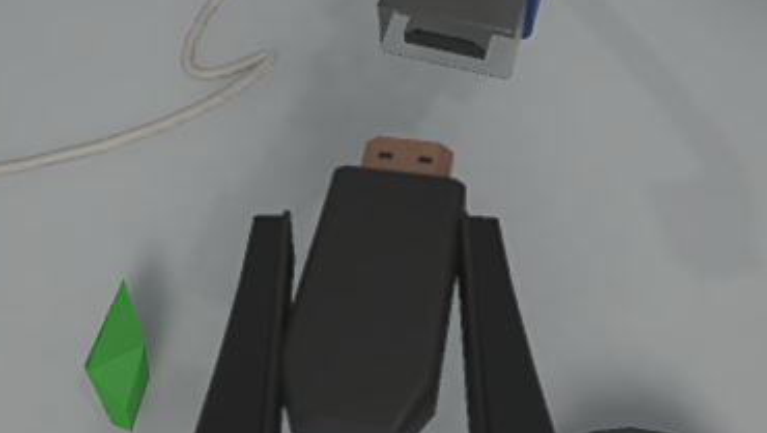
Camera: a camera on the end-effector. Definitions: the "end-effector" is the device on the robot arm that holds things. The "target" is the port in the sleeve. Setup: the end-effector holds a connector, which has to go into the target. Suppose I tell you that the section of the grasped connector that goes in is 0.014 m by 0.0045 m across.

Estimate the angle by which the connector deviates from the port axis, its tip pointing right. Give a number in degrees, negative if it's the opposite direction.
-4
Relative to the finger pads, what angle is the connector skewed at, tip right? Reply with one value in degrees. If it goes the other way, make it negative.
11
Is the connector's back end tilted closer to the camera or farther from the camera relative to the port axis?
closer
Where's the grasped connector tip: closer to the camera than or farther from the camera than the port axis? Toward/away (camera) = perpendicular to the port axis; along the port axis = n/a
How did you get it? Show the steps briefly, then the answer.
Tip at (410, 147), port at (443, 43)
Gap along the axis ≈ 20.3 mm
Pushed straight in, it lands at (443, 48)
Its miss has a component of 5.5 px farther from the camera
Scale that way ≈ 3.34 px/mm
Offset = 5.5 / 3.34 = 1.6 mm
=> farther
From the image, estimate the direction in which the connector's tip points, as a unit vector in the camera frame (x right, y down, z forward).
[0.21, -0.61, 0.76]
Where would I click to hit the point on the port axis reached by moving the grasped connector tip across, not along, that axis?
(410, 142)
